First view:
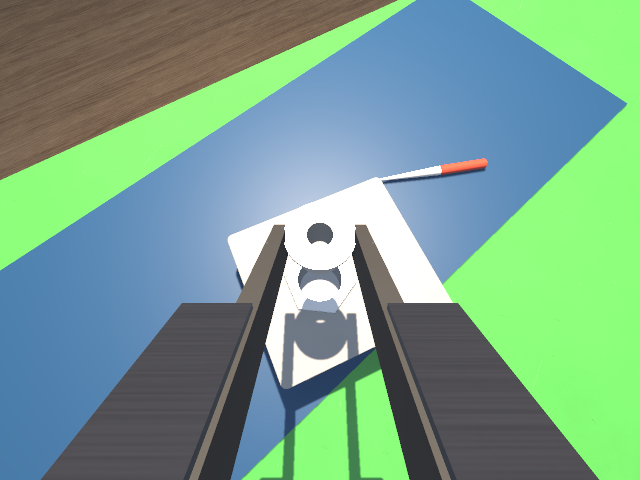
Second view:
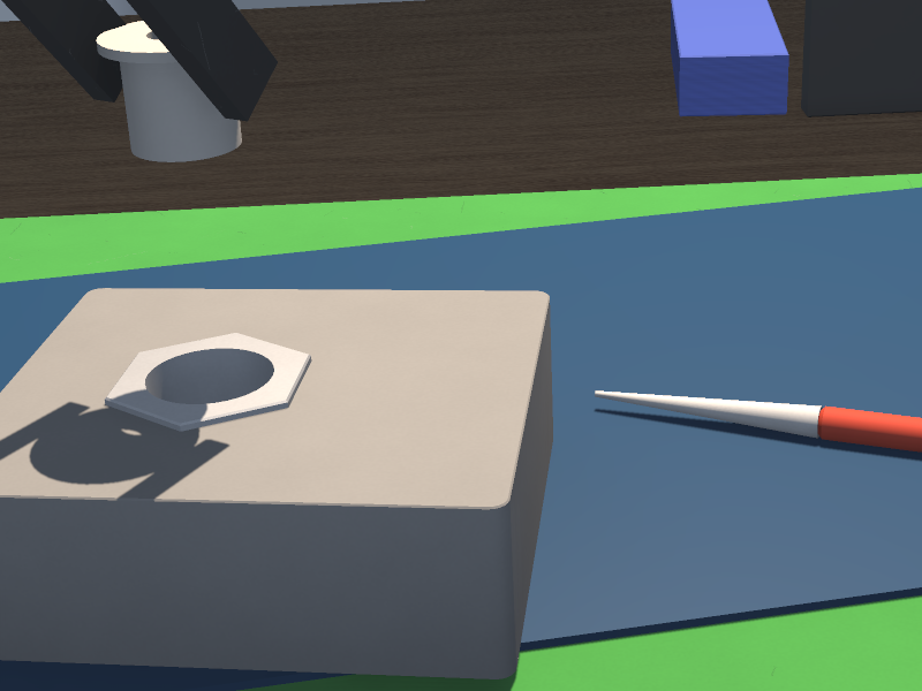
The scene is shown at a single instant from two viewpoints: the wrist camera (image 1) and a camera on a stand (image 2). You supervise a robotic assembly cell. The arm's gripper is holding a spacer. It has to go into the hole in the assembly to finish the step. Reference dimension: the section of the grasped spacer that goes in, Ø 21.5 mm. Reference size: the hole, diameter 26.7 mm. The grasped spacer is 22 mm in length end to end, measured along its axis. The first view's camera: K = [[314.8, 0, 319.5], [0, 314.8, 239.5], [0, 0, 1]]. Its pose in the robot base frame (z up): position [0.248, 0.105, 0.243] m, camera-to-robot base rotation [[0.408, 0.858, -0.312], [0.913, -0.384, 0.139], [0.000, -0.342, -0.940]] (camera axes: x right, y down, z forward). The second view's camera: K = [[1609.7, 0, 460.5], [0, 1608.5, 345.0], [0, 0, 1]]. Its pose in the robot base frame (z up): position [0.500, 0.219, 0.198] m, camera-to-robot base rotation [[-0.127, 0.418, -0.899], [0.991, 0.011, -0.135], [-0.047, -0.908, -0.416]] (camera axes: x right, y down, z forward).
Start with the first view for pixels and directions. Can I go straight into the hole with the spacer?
Yes. It's lined up and straight, so slide it straight in.
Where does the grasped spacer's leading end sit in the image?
[319, 251]
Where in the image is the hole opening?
[319, 279]
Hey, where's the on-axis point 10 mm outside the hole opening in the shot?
[319, 275]
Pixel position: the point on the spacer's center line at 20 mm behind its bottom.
[319, 236]
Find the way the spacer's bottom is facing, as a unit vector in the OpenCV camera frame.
[0.00, 0.34, 0.94]
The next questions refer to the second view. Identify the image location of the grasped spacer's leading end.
[186, 144]
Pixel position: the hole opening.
[209, 375]
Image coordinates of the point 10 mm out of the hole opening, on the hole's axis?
[204, 331]
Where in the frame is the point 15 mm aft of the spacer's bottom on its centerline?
[178, 69]
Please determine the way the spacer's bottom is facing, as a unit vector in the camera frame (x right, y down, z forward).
[0.04, 0.91, 0.42]
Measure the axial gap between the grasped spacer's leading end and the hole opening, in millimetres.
49.4 mm
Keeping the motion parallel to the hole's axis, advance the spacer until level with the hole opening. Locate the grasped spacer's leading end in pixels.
[214, 372]
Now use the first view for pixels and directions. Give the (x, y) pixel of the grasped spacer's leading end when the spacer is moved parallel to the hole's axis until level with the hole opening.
[319, 276]
